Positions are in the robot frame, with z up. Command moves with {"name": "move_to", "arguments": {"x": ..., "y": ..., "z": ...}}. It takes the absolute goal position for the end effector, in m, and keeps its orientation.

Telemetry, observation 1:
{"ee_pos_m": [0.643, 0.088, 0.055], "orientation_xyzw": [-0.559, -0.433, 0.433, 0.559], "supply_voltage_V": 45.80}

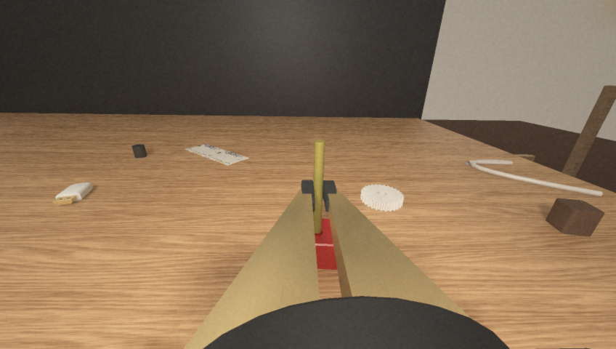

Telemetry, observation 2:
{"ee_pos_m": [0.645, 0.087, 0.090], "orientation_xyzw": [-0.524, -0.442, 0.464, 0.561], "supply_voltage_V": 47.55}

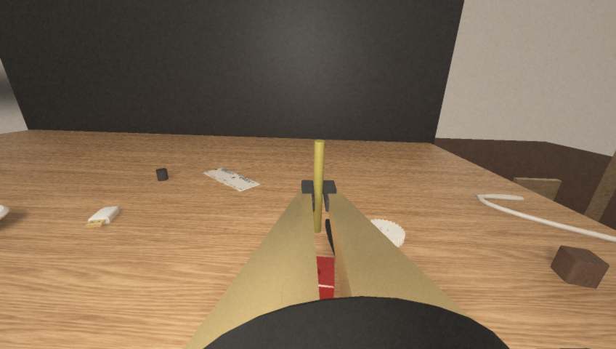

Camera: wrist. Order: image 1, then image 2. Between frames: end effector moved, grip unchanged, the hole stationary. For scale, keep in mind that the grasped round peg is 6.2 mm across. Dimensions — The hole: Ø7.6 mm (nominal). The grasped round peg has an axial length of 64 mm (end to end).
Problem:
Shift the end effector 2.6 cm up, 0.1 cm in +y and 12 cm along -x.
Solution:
{"name": "move_to", "arguments": {"x": 0.525, "y": 0.088, "z": 0.116}}
